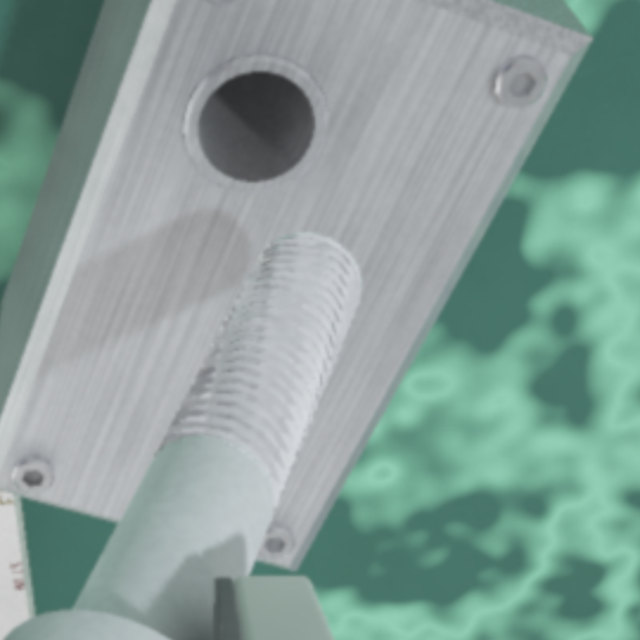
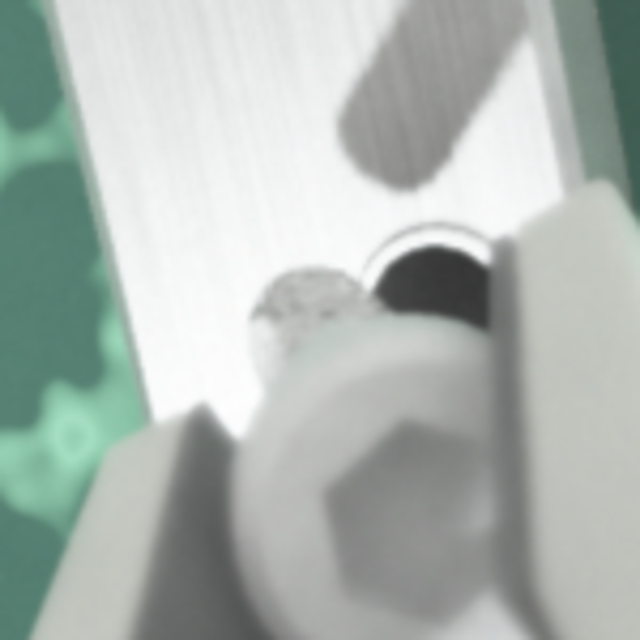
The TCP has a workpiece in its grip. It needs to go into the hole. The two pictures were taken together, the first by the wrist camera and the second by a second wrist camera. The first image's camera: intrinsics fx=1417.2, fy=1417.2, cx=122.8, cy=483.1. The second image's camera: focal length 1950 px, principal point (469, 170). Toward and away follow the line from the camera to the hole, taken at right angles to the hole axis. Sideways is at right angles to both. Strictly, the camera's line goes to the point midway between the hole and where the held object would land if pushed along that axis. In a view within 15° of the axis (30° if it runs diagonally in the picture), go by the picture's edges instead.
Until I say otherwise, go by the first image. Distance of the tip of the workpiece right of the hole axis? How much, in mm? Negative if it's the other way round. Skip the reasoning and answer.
2.1
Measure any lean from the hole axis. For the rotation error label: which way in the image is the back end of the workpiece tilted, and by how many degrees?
Left, 18°
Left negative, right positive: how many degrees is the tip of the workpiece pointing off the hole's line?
18°
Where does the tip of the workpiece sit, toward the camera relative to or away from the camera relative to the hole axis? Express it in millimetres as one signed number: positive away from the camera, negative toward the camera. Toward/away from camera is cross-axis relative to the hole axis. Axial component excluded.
7.4
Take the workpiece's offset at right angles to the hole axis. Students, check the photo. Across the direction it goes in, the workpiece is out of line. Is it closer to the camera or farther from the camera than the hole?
Farther
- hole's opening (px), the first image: (256, 128)
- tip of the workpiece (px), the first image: (309, 279)
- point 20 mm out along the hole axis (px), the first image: (273, 220)
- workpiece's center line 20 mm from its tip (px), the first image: (255, 395)
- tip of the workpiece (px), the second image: (312, 329)
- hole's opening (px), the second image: (437, 311)
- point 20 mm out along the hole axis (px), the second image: (400, 390)
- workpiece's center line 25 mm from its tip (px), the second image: (343, 382)
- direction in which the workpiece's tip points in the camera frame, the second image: [-0.15, -0.05, 0.99]
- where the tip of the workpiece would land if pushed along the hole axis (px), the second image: (356, 264)
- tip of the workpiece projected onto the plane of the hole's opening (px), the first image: (290, 190)
